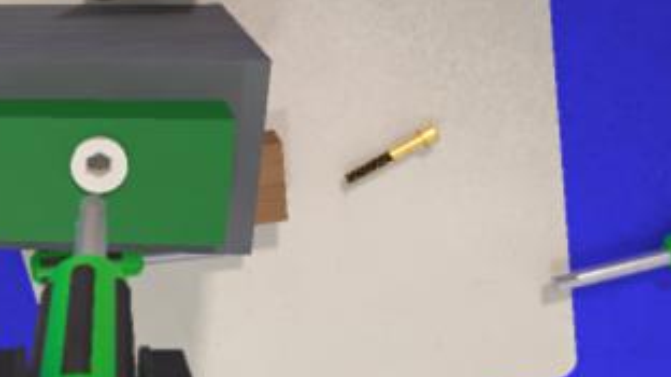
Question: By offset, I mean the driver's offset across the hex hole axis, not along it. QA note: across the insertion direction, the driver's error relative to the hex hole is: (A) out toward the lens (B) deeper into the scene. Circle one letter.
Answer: A
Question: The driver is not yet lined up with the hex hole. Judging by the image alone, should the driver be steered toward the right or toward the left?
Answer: Toward the right
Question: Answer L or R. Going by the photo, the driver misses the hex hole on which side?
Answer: L
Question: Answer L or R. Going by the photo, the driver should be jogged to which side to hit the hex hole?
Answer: R
